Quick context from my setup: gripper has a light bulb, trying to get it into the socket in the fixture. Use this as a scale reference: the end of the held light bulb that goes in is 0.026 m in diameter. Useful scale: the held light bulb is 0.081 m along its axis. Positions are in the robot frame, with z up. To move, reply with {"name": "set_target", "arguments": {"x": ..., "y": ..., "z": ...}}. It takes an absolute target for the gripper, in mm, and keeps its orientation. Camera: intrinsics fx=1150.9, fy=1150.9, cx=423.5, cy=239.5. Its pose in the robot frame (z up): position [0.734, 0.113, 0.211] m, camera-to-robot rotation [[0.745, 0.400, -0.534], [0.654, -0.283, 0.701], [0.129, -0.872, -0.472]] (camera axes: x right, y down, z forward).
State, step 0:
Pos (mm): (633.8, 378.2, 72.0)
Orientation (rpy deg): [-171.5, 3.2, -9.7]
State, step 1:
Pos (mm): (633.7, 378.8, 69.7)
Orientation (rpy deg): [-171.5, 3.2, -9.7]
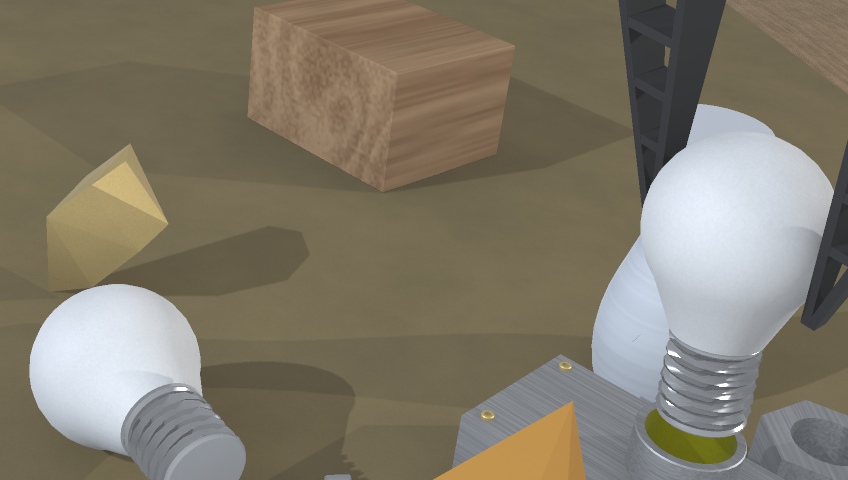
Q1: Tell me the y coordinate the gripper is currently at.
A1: 378.8
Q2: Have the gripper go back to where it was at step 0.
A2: {"name": "set_target", "arguments": {"x": 633.8, "y": 378.2, "z": 72.0}}
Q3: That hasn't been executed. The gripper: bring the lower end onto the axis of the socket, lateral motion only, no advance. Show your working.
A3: Now at (633.7, 378.8, 69.7)
Move by (-1.6, 1.2, 0.0)
x: 633.7 - 1.6 = 632.1
y: 378.8 + 1.2 = 380.0
z: 69.7 + 0.0 = 69.7
Final answer: {"name": "set_target", "arguments": {"x": 632.1, "y": 380.0, "z": 69.7}}
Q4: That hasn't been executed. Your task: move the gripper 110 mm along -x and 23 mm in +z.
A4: {"name": "set_target", "arguments": {"x": 523.7, "y": 378.8, "z": 92.7}}
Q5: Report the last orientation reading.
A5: [-171.5, 3.2, -9.7]
